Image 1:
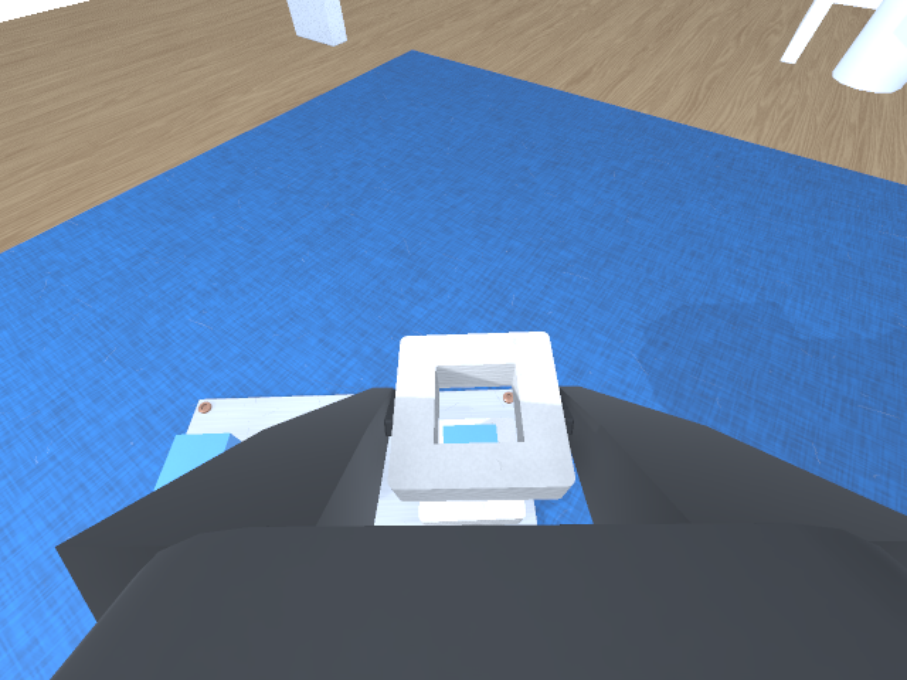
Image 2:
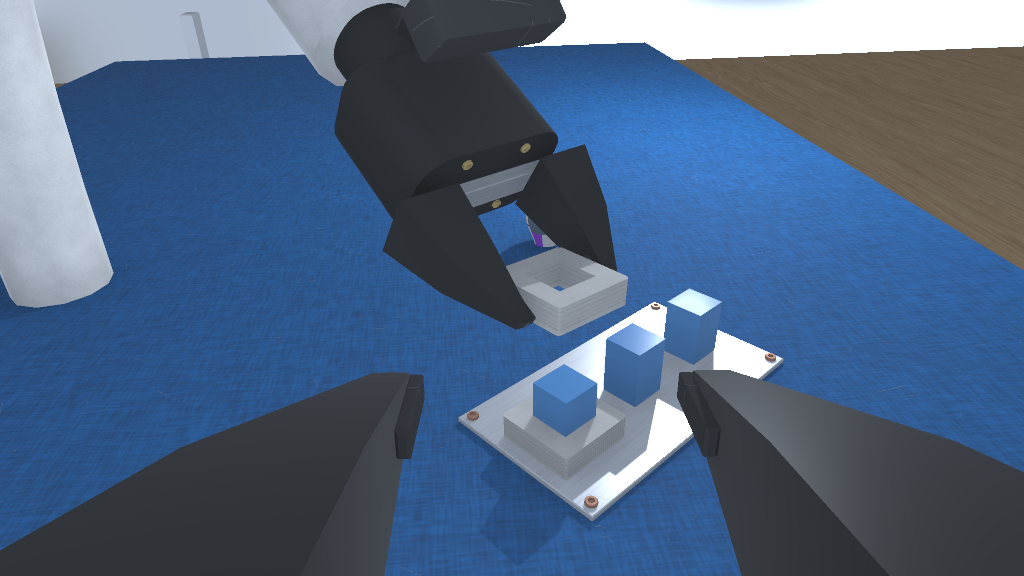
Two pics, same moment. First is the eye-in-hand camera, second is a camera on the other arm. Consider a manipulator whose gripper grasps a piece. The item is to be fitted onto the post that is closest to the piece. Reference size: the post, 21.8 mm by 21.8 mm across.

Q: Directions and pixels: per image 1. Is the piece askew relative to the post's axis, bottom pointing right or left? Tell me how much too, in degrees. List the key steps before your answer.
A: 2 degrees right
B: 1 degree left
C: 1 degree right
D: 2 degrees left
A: Bottom at (477, 421)
10 mm back along its center line: (477, 406)
If it were straight, that would be at (478, 406)
The difference has a component of 1.6 px left
At about 3.72 px/mm, that's 1.6 / 3.72 = 0.4 mm
Its rear end leans asin(0.4 / 10) = 2° that way, so its bottom points right
=> A
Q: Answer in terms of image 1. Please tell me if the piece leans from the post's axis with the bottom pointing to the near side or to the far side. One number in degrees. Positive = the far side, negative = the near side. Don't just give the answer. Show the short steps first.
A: Bottom at (477, 421)
10 mm back along its center line: (477, 406)
If it were straight, that would be at (478, 406)
The difference has a component of 0.3 px to the near side
At about 3.41 px/mm, that's 0.3 / 3.41 = 0.1 mm
Its rear end leans asin(0.1 / 10) = 1° that way, so its bottom points to the far side
=> 1
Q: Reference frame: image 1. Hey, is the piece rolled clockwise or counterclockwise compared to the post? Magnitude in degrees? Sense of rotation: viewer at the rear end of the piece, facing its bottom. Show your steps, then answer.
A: Across its bottom, its midline runs from (402, 423) to (552, 419)
Matched to the post, that would run from (402, 425) to (551, 417)
So it's rolled about 2° clockwise
=> 2 degrees clockwise
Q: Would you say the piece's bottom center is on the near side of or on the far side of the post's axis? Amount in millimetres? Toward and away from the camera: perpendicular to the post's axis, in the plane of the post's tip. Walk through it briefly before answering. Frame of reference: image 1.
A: Image 1: bottom at (477, 421), post at (471, 451)
Image 2: bottom at (558, 301), post at (565, 383)
Let g be the gap along the axis, d the offset away from image 1's camera, and s the offset to the right in image 1
s ≈ 0.9 mm
In image 1 it looks 8.5 mm out along the axis: 0.32 g + 0.95 d - 0.01 s = 8.5
In image 2 it looks 36.2 mm out along the axis: 0.8 g - 0.48 d - 0.38 s = 36.2
Solving: g = 42.5 mm, d = -5.3 mm
=> 5.3 mm to the near side
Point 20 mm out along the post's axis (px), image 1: (473, 432)
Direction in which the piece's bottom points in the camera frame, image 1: [0.05, 0.57, 0.82]
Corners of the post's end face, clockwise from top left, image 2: (532, 382), (564, 364), (597, 383), (566, 403)
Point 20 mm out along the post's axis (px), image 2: (566, 348)
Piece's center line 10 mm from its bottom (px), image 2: (559, 281)
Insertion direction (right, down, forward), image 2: [0.02, 0.87, 0.49]
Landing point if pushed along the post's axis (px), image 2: (557, 378)
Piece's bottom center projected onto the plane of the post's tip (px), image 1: (472, 464)
